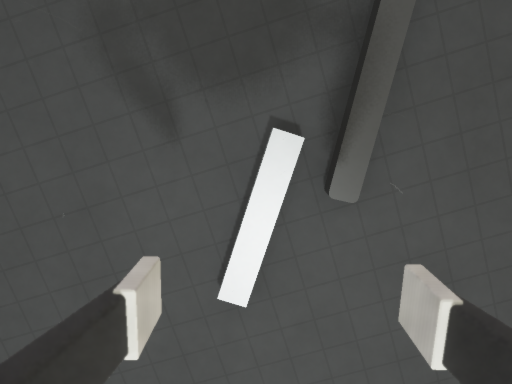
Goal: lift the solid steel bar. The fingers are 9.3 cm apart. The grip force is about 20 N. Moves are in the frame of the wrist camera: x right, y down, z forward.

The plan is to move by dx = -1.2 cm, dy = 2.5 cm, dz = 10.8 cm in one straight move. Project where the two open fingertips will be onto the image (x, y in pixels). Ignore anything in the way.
(185, 280) and (319, 284)

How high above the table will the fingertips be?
3.3 cm

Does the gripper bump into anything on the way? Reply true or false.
false

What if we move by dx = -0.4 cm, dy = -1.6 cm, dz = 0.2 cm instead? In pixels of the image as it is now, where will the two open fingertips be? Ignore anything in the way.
(151, 244) and (387, 252)

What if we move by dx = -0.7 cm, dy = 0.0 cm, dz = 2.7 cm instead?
(161, 270) and (362, 276)
